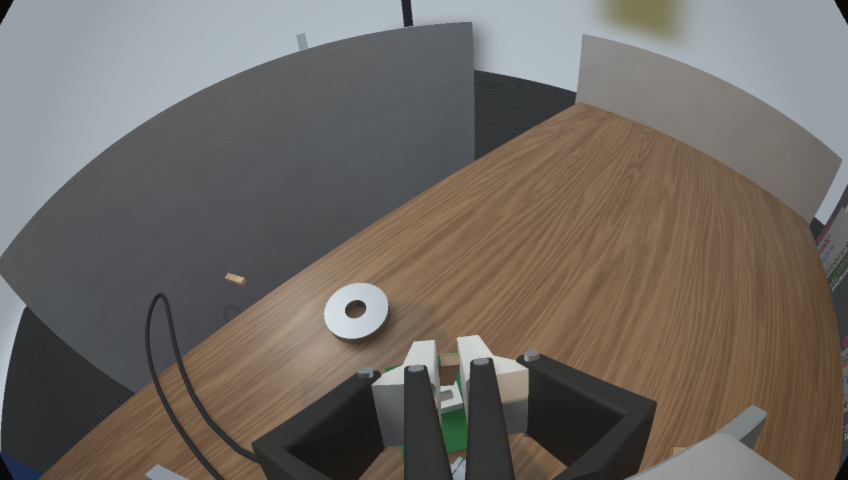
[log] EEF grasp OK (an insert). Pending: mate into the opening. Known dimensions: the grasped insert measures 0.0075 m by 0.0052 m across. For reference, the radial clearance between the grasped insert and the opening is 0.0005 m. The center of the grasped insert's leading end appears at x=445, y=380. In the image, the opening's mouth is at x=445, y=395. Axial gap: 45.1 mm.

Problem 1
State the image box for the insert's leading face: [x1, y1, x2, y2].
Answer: [436, 374, 454, 386]
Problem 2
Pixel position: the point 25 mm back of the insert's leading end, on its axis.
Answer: x=449, y=361
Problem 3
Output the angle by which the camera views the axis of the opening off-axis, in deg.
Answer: 15.9 degrees
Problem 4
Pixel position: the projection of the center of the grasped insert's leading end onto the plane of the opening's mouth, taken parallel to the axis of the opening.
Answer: x=447, y=404
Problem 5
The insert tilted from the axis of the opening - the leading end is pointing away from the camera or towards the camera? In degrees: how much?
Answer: Away, 1.9 degrees
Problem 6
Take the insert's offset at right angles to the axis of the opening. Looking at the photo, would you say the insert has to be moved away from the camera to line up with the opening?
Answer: Yes
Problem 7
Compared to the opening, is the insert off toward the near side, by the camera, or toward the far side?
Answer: Toward the near side, 6 mm.
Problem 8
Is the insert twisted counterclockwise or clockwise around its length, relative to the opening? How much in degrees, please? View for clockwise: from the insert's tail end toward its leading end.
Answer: Clockwise, 10.4 degrees
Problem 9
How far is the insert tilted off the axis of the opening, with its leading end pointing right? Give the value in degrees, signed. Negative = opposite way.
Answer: -4.4
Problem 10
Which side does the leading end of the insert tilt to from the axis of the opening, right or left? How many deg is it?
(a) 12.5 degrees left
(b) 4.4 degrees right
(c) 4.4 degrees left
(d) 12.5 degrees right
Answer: c
